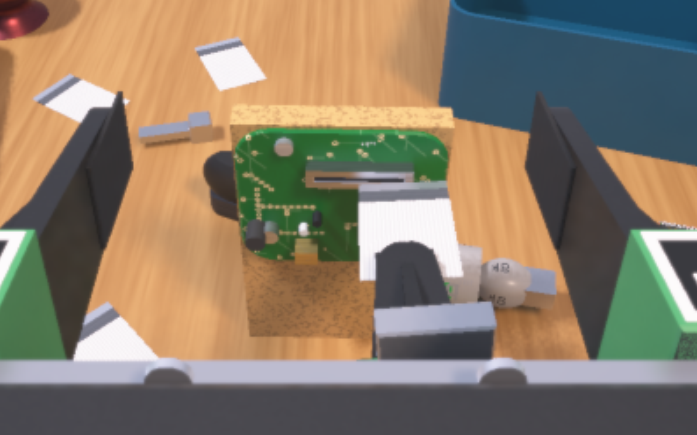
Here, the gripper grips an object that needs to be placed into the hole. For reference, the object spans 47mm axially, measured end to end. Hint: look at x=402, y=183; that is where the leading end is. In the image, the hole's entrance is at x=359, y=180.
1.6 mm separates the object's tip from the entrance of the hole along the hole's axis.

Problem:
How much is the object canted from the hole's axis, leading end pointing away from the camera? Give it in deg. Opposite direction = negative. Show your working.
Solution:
If it were straight, the object would be seen about 44° from end-on
It's seen about 34° from end-on
Its rear end leans 44 - 34 = 10° nearer to the camera, so its leading end points further from the camera
So: 10

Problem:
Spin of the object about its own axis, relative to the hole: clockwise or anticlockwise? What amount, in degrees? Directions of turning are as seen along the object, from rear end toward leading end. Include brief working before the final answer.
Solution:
Across its leading end, its midline runs from x=360, y=185 to x=444, y=181
Matched to the hole, that would run from x=360, y=182 to x=444, y=184
So it's rolled about 5° anticlockwise
So: 5° anticlockwise
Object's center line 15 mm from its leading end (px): x=405, y=210
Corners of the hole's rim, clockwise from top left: x=314, y=177, x=404, y=179, x=404, y=183, x=314, y=181
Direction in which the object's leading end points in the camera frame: [0.04, -0.49, 0.87]
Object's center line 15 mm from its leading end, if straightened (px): x=405, y=217
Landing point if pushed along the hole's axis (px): x=402, y=180
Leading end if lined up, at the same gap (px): x=359, y=183
